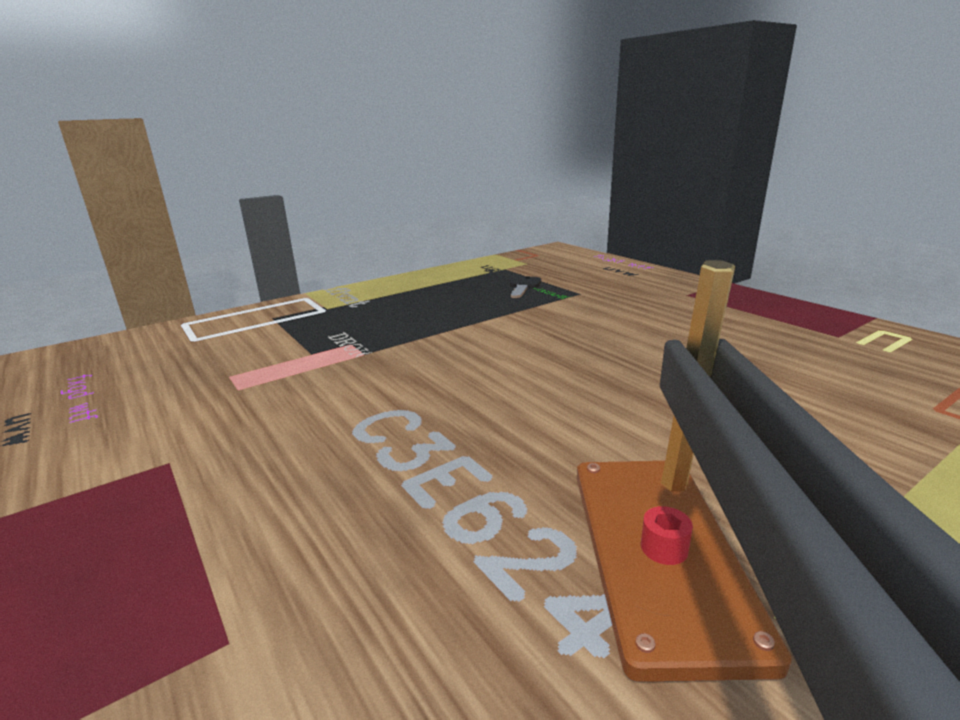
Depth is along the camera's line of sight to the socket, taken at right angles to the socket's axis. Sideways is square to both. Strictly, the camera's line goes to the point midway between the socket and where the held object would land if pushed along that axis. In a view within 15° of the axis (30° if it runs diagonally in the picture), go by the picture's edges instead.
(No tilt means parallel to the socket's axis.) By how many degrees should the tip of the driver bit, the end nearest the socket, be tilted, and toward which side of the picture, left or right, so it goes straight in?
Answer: 2° to the right
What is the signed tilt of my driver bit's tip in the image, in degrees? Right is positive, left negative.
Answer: -2°
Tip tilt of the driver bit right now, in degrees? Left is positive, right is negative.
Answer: +2°
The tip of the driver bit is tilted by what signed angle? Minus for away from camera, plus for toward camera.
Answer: -4°
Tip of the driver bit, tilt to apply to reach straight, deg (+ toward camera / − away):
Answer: 4°
